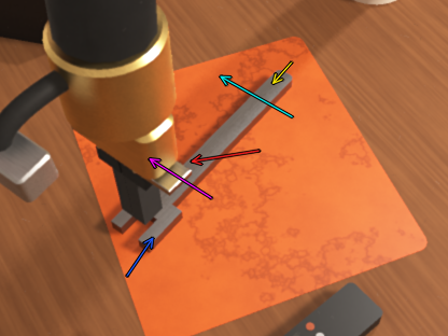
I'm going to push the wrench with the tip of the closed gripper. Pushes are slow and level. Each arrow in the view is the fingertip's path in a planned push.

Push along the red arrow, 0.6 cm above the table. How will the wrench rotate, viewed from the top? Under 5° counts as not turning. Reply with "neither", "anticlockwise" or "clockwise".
neither
